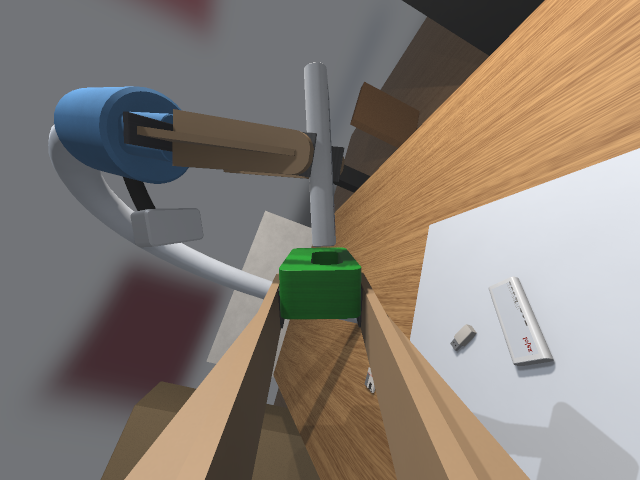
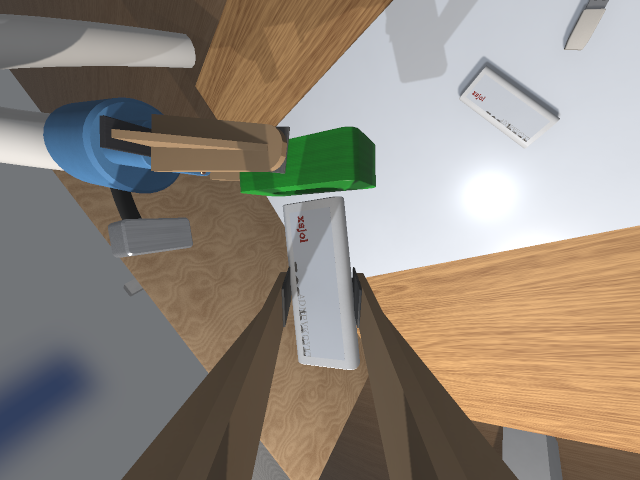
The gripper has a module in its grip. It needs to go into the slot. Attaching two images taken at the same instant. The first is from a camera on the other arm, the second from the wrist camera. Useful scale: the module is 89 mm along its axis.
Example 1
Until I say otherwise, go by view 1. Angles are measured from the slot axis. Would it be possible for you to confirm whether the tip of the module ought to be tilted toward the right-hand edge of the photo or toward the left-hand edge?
It ought to be tilted toward the left-hand edge.

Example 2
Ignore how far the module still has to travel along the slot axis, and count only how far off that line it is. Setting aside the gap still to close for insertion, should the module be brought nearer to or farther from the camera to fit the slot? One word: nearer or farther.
nearer

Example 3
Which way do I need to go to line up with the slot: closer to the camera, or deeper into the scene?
Closer to the camera.

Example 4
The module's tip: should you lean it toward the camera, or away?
away
